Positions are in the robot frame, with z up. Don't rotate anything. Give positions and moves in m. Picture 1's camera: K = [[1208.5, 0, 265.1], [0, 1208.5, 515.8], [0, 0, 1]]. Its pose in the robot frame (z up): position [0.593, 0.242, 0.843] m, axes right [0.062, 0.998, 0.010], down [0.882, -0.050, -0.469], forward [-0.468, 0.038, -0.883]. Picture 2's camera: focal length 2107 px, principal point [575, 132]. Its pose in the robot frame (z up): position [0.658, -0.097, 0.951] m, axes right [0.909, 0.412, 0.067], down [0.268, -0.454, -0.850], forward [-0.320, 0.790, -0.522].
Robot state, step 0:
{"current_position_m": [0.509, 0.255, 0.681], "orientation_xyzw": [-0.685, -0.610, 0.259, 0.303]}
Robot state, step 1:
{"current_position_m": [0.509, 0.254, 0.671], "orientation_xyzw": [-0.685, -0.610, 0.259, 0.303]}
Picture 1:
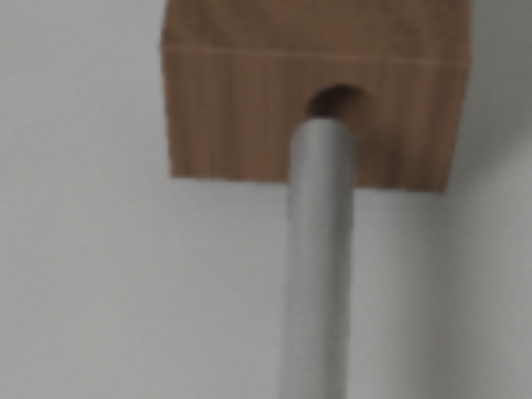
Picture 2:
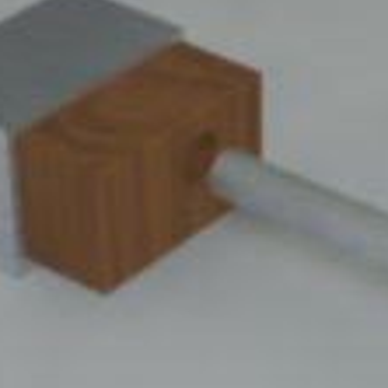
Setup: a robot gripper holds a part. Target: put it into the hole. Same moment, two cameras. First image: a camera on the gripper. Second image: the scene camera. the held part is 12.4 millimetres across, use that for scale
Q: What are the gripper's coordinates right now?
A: [0.509, 0.254, 0.671]
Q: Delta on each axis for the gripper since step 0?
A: [0.000, -0.001, -0.010]
